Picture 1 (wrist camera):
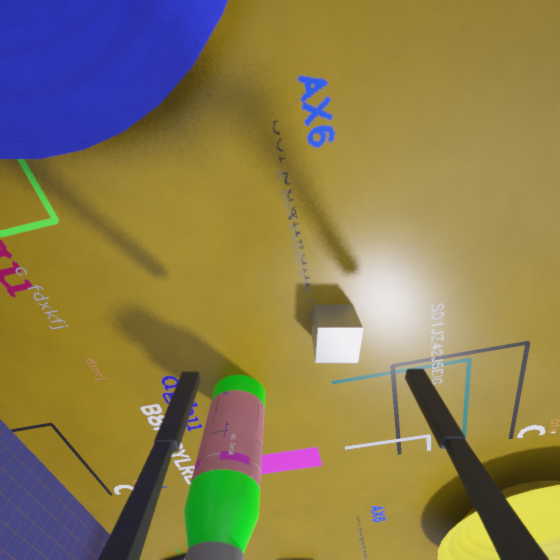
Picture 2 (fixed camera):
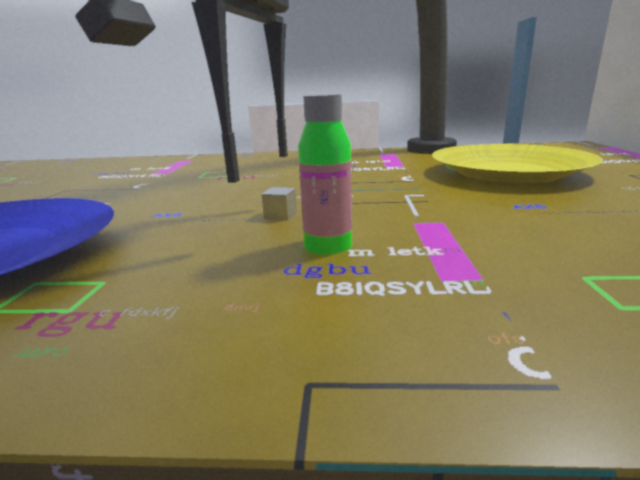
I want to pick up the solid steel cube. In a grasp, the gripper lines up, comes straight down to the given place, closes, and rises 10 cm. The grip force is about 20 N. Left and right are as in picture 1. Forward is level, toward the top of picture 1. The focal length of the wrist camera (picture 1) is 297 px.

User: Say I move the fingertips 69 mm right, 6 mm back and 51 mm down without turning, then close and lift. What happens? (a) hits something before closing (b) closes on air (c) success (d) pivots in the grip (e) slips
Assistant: a

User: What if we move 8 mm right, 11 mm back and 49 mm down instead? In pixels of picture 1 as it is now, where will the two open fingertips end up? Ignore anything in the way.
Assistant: (231, 335) and (386, 333)

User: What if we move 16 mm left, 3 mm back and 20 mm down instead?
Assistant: (180, 355) and (363, 353)

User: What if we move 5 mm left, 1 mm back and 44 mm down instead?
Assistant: (208, 327) and (370, 325)

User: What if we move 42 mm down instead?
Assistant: (215, 328) and (380, 326)
